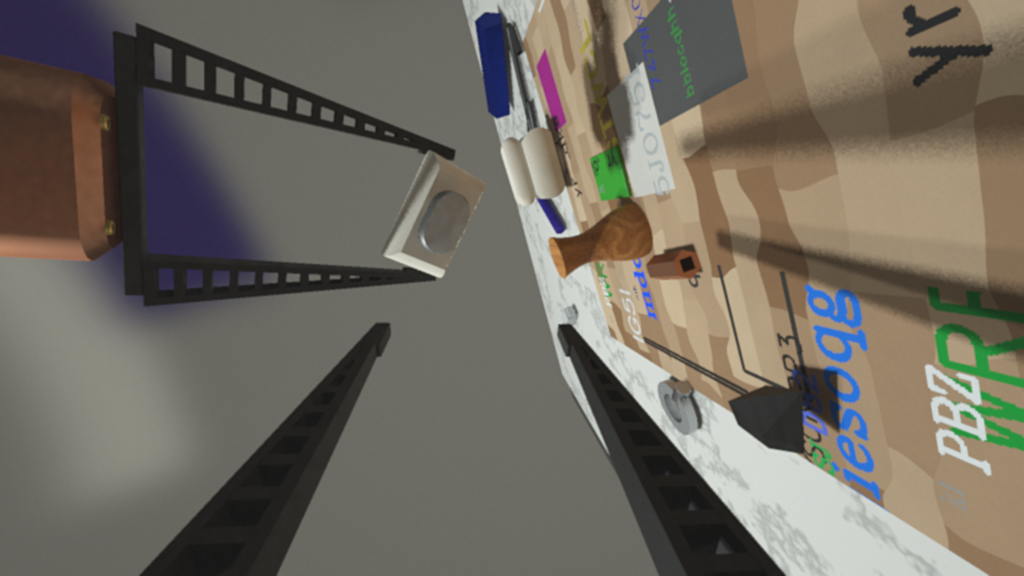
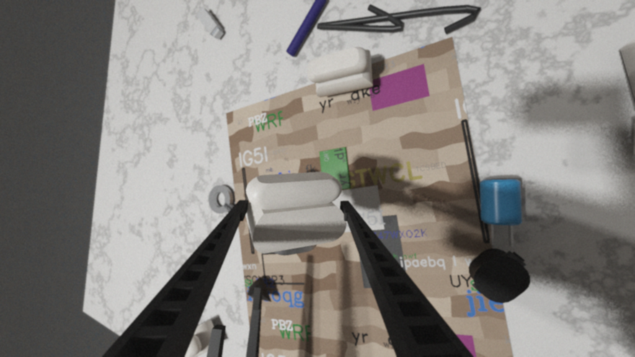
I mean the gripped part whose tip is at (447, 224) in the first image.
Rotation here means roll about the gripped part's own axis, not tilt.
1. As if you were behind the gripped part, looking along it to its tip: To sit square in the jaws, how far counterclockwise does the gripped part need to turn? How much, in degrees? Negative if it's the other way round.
-17
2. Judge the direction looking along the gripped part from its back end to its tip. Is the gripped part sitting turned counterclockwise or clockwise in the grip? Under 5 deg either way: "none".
counterclockwise
